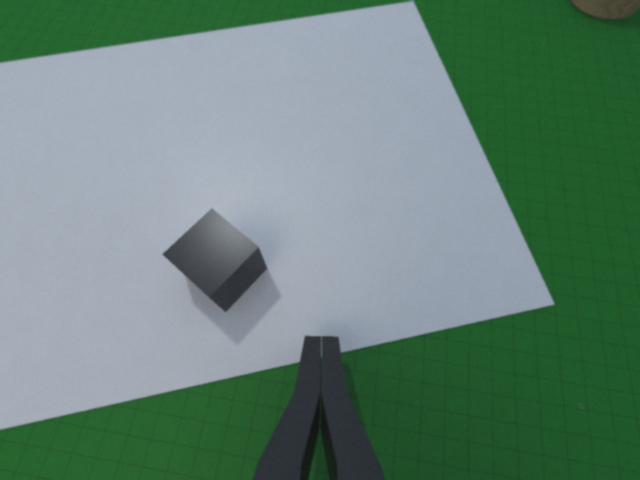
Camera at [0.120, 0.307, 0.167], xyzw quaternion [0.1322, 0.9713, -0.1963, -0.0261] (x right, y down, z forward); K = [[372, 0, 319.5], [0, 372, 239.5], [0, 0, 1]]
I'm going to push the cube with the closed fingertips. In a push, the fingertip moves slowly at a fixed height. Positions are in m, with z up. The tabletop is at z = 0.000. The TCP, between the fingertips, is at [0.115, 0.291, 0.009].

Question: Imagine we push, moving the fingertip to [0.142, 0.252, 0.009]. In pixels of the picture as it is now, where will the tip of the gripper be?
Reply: [238, 279]

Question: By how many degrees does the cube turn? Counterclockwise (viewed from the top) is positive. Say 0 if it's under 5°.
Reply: 0

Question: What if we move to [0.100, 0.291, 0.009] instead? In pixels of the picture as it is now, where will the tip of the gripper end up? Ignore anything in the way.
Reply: [356, 342]
